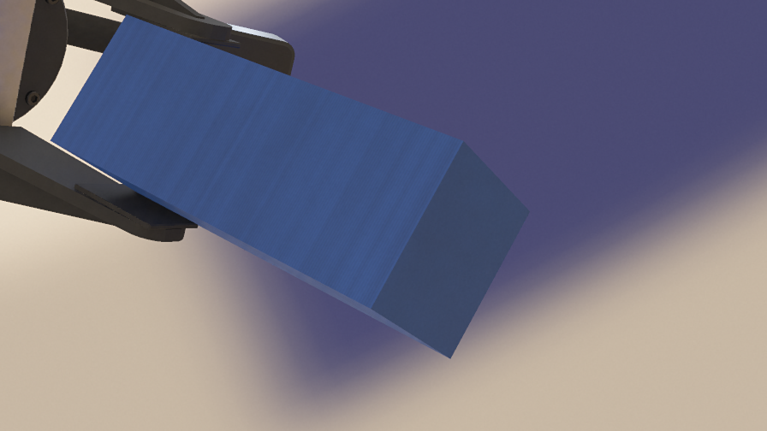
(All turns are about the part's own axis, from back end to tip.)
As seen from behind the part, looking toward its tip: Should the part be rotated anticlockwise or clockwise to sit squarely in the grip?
Clockwise
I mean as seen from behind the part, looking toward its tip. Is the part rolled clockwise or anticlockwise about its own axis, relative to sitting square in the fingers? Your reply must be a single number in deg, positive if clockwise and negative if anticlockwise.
-24
